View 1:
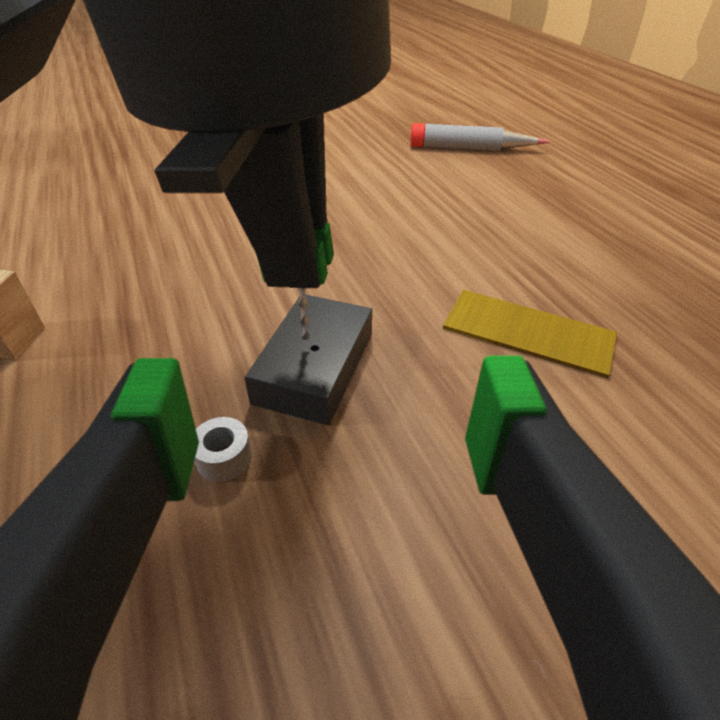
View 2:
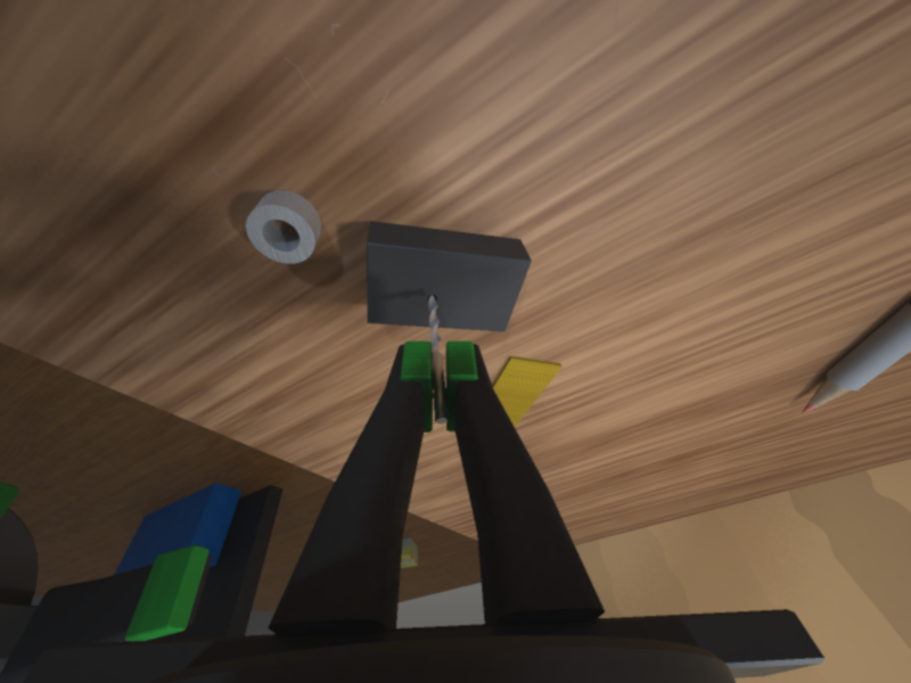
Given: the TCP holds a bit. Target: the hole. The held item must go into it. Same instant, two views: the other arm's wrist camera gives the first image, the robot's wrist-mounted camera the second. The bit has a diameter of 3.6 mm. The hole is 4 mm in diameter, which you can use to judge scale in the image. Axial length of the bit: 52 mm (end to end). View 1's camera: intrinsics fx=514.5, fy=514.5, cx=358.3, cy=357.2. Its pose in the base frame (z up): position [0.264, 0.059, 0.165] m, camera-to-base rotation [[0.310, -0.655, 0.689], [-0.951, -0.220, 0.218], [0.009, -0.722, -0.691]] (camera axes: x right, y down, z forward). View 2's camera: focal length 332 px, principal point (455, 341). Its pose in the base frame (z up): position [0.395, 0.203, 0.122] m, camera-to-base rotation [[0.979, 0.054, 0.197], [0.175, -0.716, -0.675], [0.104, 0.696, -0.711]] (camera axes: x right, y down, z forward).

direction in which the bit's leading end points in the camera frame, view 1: [-0.01, 0.72, 0.70]
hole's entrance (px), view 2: (432, 298)
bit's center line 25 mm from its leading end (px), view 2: (436, 346)
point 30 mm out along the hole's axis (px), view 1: (310, 290)
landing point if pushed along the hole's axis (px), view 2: (431, 291)
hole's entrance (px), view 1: (314, 348)
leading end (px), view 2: (432, 299)
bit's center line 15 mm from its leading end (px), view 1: (303, 310)
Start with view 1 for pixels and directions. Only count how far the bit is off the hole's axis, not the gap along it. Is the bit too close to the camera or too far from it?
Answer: Too far
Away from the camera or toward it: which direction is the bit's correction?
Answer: Toward the camera.
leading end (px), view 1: (305, 338)
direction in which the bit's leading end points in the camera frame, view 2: [-0.09, -0.70, 0.71]
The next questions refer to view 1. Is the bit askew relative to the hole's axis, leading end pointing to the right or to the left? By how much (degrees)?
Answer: 0 deg
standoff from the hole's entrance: 5.0 mm
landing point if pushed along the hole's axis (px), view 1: (306, 347)
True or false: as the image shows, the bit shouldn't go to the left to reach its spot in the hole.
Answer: True
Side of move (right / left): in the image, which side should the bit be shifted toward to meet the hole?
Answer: Right
